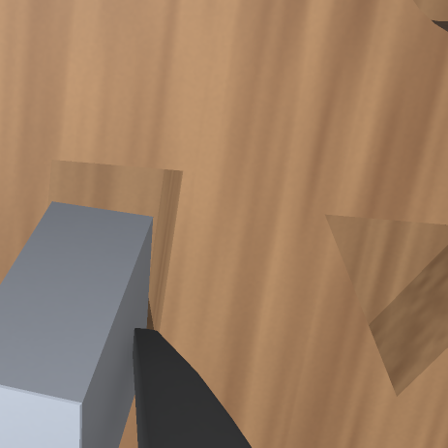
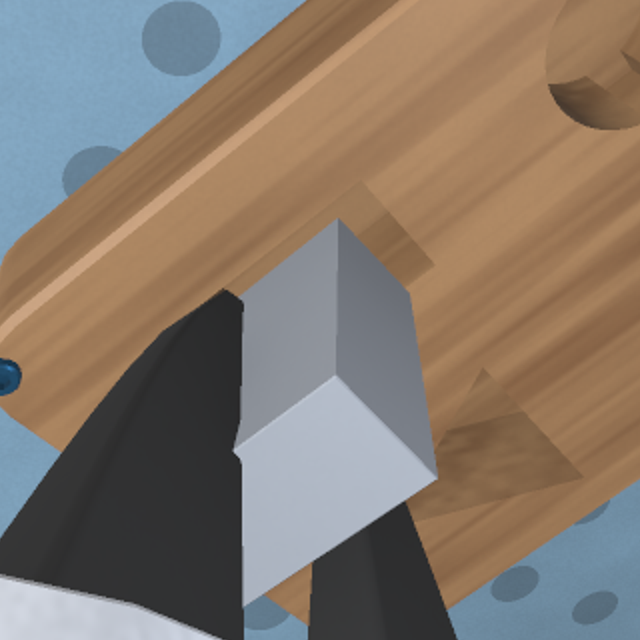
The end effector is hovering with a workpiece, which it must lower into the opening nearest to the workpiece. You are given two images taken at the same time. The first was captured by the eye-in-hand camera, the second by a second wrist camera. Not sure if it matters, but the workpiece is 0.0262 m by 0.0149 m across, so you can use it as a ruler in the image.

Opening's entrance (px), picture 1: (106, 257)
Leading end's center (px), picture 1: (100, 283)
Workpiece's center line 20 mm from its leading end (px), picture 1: (62, 371)
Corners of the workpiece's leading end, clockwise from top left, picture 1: (52, 200), (153, 216), (144, 360), (53, 342)
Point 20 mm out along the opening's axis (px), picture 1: (112, 330)
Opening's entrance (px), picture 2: (314, 288)
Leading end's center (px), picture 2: (302, 310)
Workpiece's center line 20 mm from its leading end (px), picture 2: (295, 393)
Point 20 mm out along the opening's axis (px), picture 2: (351, 381)
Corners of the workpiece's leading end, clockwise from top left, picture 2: (199, 327), (338, 216), (409, 292), (270, 396)
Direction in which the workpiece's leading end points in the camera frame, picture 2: [0.08, -0.31, 0.95]
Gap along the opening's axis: 3.5 mm
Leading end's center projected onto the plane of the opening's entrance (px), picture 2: (297, 296)
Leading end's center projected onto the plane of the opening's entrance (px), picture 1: (99, 271)
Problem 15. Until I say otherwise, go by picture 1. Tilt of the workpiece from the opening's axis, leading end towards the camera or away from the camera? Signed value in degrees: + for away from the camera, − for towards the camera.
-5
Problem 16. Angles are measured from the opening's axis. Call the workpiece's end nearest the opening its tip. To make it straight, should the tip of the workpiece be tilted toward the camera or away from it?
The tip should be tilted 5° away from the camera.
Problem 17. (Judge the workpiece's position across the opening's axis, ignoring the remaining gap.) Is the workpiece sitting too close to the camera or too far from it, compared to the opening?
Too far
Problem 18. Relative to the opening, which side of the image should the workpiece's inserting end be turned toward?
Left
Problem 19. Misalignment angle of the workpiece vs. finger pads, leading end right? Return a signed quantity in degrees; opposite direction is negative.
16
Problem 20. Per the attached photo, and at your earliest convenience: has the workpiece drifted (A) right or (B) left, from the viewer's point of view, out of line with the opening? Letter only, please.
B
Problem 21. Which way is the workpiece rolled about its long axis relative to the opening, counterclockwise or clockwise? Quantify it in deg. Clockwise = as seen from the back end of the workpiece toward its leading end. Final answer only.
4 deg counterclockwise
